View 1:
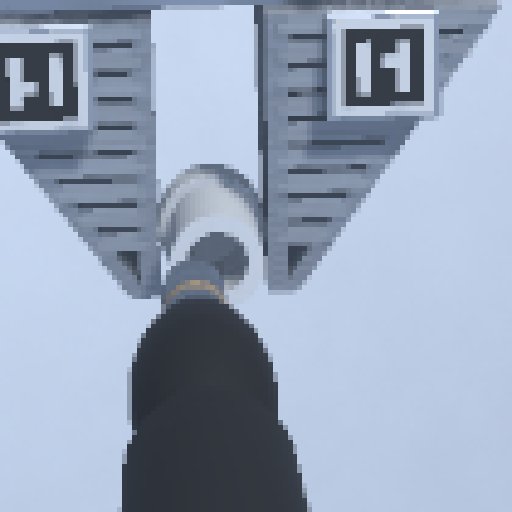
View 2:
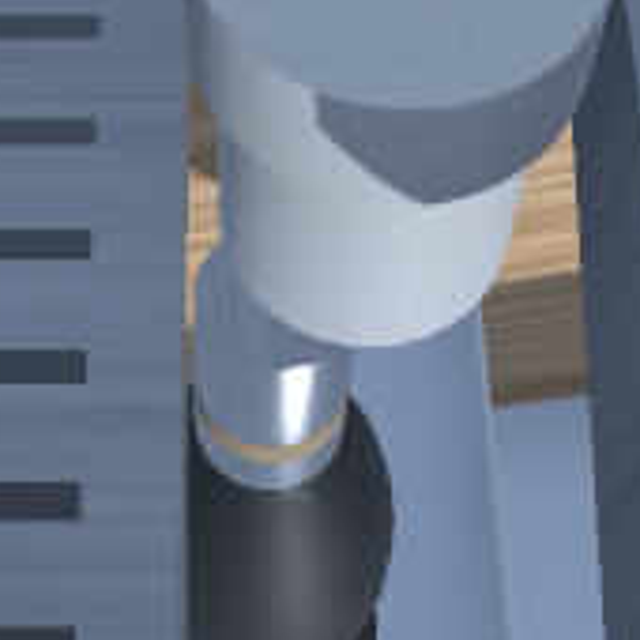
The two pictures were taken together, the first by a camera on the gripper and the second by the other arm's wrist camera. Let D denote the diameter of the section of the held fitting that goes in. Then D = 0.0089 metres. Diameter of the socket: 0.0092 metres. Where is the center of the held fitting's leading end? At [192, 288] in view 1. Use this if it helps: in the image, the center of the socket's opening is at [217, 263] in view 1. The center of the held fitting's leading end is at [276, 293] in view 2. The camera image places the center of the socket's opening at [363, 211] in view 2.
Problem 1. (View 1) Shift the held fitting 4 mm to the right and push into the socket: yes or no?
Yes. It's already straight, so go ahead.
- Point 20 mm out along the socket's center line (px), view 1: [224, 311]
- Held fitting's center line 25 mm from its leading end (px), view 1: [199, 357]
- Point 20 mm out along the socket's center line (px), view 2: [341, 379]
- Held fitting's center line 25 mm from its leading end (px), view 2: [266, 470]
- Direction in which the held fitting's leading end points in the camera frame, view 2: [0.00, -0.62, -0.79]
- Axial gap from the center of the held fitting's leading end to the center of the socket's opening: 10 mm
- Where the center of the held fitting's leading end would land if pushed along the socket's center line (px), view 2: [282, 206]
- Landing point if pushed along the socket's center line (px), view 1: [190, 266]
